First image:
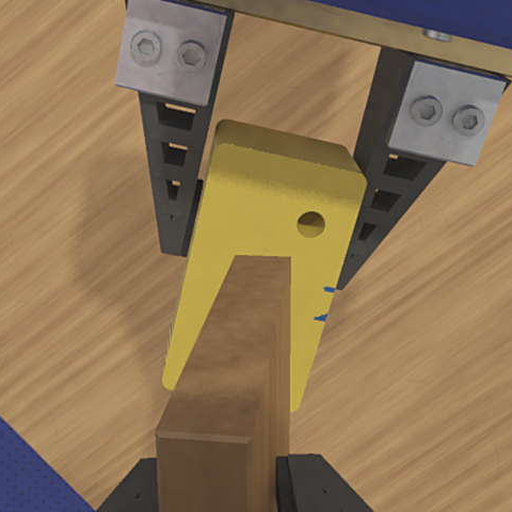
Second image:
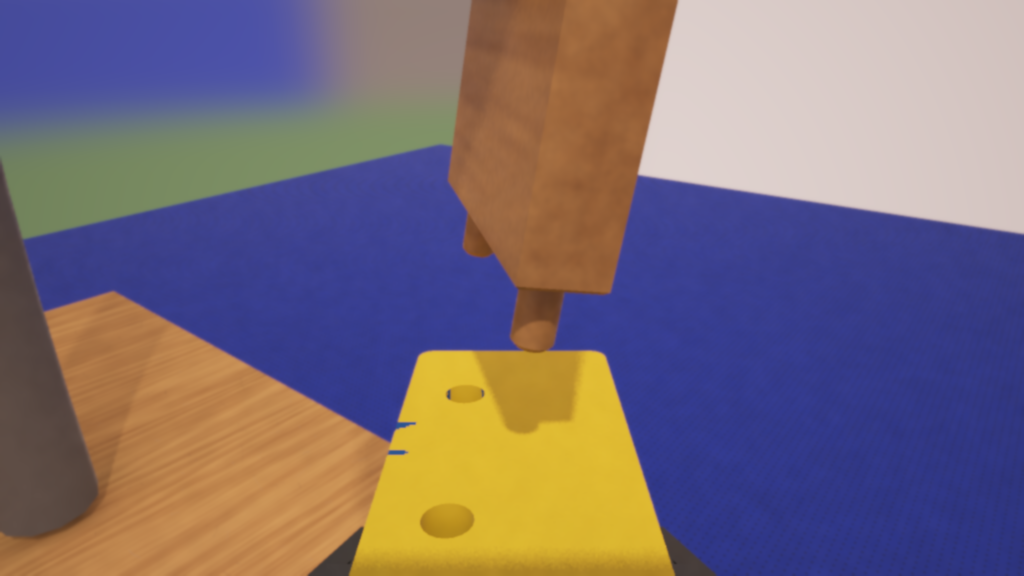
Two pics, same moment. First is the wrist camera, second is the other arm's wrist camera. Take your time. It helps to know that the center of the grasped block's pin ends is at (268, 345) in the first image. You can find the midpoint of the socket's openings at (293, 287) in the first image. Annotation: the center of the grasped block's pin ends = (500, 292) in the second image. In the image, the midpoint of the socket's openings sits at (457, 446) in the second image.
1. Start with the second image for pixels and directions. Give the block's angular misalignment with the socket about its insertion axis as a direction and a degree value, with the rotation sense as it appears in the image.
anticlockwise 14 deg

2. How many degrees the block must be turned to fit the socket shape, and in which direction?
14° clockwise

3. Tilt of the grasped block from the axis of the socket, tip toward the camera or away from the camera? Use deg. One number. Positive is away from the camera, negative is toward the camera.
3

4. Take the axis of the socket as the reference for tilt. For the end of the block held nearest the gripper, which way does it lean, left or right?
right

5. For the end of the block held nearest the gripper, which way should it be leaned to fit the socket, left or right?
left

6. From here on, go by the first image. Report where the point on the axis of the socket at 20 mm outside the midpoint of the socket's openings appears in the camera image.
(303, 340)

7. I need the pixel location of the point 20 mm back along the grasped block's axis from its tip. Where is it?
(254, 407)

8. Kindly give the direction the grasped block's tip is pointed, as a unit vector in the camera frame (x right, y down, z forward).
[0.14, -0.25, 0.96]

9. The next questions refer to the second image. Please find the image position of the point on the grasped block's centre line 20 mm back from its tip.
(531, 111)

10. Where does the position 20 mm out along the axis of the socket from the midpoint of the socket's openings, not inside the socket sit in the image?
(452, 284)

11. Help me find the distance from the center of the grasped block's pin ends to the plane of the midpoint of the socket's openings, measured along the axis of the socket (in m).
0.0180 m

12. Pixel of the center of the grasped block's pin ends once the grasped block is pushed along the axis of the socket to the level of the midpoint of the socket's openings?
(501, 432)

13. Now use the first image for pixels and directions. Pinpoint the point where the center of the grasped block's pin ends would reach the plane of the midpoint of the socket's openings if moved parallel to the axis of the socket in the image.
(263, 297)

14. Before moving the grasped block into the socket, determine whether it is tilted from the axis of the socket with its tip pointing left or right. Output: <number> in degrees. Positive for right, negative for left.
8

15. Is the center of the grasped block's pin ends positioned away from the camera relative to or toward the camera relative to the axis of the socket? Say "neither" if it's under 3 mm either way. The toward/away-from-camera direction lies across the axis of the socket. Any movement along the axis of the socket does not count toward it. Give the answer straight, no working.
neither

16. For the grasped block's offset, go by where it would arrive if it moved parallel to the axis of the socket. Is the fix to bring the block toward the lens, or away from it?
Toward the lens, 1.1 mm.
